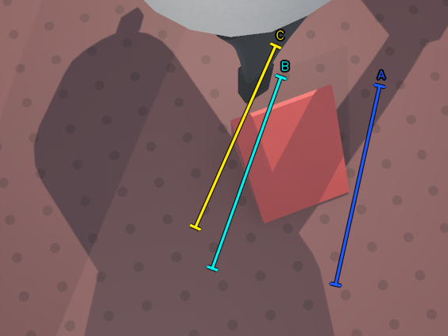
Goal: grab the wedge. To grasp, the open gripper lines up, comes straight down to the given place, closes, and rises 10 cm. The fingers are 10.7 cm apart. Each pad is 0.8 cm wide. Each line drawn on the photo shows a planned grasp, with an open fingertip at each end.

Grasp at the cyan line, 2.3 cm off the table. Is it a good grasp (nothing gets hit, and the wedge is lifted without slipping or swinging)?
No.
